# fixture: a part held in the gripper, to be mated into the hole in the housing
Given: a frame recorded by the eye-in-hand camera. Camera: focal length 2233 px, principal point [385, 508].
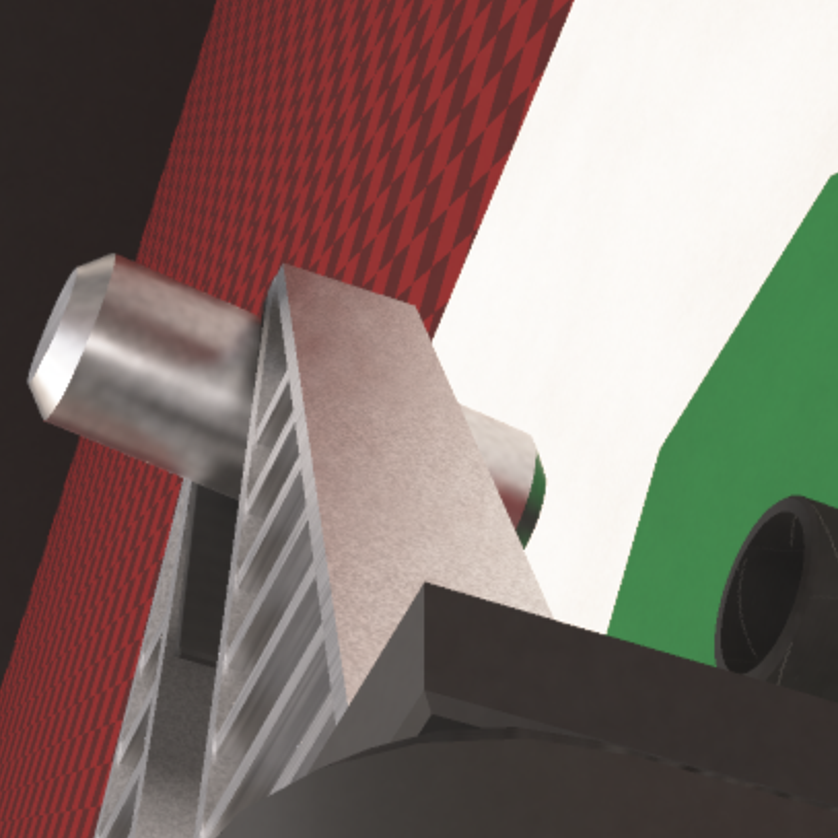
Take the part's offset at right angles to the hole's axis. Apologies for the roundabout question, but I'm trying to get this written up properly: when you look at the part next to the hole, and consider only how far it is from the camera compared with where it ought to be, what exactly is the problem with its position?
It's too far from the camera
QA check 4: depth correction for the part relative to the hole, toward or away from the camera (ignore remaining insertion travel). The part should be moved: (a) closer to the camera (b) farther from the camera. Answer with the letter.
a
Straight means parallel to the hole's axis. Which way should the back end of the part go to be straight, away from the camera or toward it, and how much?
Away from the camera, 2 degrees.
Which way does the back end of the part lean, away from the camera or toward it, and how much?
Toward the camera, 2 degrees.
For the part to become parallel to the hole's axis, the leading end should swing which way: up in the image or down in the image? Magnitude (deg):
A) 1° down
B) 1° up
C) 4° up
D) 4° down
C
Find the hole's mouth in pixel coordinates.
[761, 592]
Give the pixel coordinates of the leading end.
[517, 522]
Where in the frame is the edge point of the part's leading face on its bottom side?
[494, 576]
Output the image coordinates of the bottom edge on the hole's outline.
[733, 673]
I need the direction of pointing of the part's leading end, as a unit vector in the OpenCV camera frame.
[0.89, 0.37, 0.26]
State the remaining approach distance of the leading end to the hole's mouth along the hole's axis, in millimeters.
20.1 mm
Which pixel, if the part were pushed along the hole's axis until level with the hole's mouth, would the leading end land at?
[754, 602]
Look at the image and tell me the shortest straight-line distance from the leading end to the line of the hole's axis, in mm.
1.2 mm
